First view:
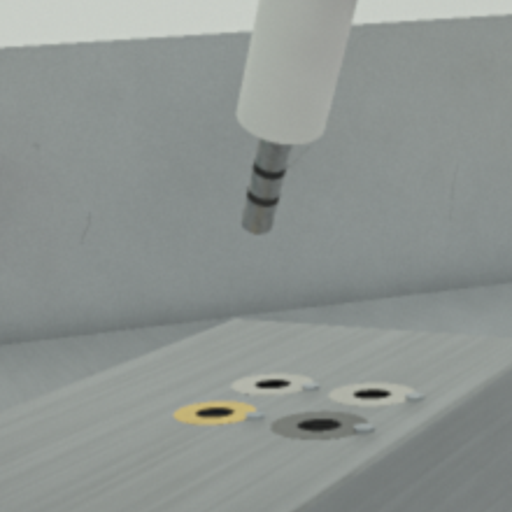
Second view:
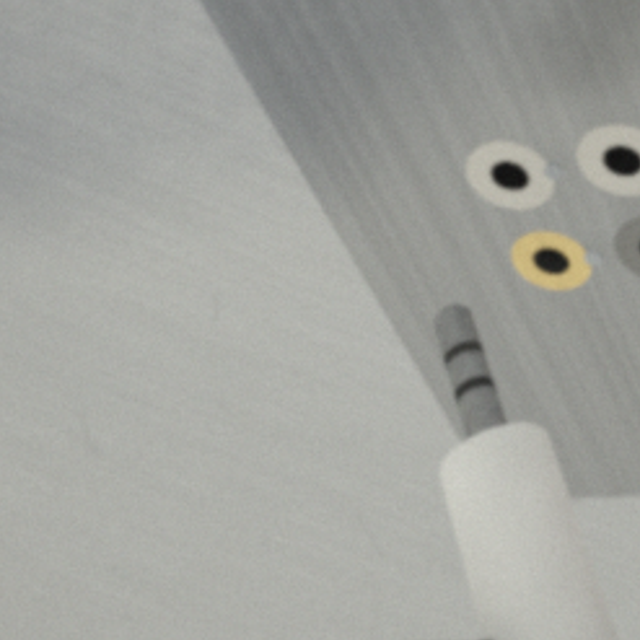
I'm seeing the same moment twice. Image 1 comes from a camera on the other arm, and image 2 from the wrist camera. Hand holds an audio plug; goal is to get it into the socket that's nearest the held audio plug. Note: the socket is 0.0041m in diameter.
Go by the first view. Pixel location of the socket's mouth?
(272, 384)
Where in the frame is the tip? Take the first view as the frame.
(255, 228)
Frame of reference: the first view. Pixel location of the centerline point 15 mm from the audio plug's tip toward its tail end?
(282, 111)
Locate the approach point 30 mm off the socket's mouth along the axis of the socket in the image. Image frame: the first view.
(259, 114)
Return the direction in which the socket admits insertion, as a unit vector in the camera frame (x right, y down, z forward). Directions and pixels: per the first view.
[0.07, 0.97, 0.22]
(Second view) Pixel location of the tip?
(450, 313)
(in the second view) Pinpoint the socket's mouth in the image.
(510, 175)
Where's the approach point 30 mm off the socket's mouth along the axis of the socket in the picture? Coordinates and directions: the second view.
(420, 430)
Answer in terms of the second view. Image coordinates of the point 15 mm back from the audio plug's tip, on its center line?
(498, 467)
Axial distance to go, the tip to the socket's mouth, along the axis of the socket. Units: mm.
17.7 mm
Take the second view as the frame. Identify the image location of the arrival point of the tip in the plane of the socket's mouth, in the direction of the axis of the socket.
(499, 177)
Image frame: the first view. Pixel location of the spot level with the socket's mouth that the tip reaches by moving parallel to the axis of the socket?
(263, 383)
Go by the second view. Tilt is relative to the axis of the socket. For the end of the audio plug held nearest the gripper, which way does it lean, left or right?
right
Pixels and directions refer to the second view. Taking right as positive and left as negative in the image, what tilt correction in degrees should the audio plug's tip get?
31°
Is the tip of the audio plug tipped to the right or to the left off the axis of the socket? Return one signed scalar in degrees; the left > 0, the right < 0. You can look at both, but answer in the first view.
13
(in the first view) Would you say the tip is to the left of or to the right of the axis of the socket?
Left
